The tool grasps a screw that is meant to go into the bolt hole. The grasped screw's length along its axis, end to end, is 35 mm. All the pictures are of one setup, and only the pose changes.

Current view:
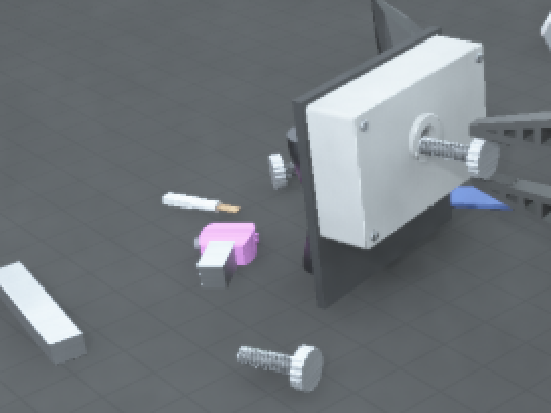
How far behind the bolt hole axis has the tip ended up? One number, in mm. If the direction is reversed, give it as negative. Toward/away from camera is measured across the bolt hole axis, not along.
-3
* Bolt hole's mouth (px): (427, 137)

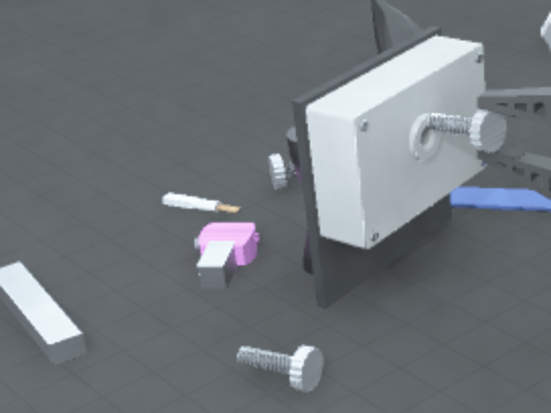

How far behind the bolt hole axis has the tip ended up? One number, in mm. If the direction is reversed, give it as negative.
0
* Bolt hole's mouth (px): (427, 137)

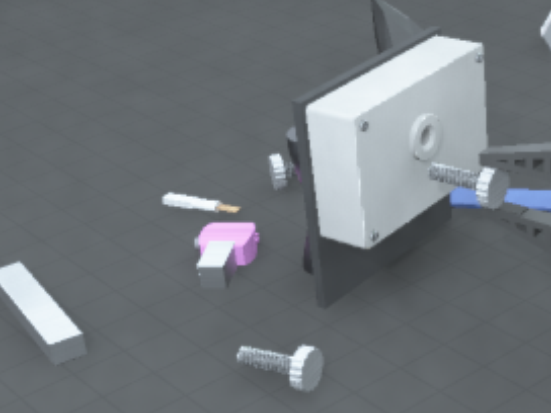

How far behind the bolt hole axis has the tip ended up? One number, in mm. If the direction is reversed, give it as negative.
-1
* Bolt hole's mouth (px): (427, 137)

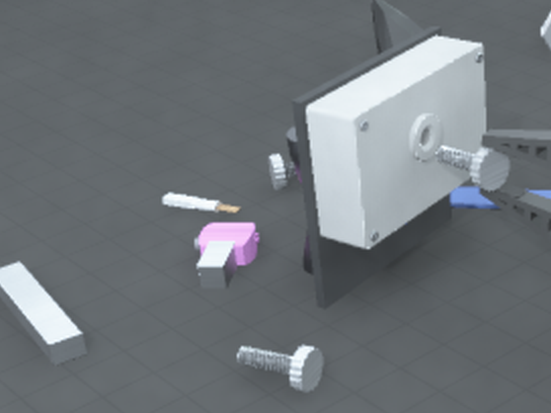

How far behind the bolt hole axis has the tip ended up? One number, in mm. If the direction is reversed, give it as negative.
10
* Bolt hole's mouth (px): (427, 137)

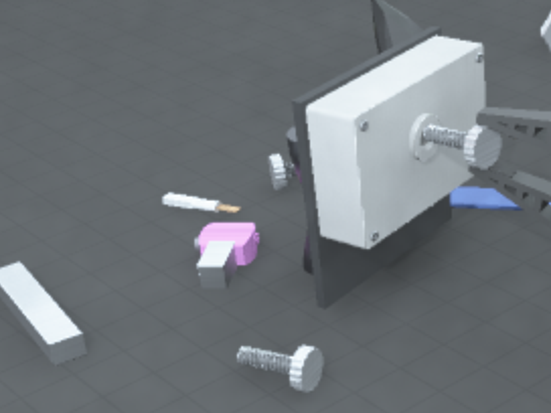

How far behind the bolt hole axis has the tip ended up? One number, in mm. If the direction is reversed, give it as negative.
-1
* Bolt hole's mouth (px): (427, 137)

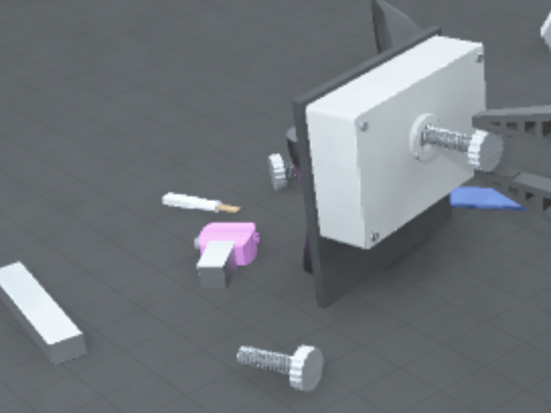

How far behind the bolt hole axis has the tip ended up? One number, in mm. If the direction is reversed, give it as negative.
-1
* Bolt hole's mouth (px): (427, 137)

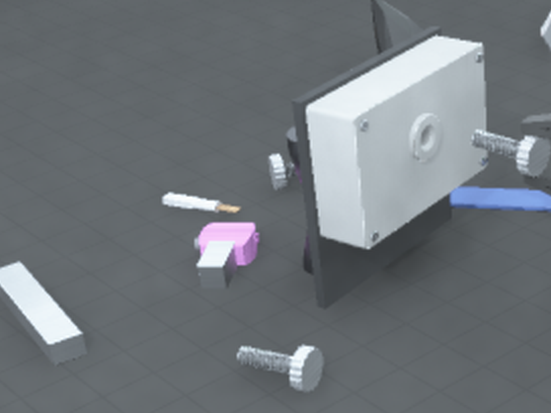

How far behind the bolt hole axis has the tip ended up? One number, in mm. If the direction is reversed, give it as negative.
18
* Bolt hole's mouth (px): (427, 137)

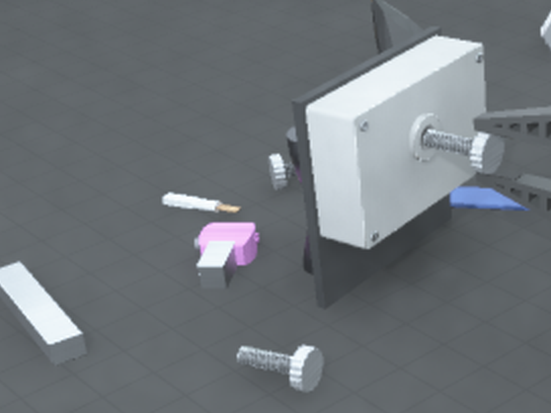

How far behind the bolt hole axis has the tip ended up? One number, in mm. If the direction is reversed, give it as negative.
0
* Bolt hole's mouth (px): (427, 137)
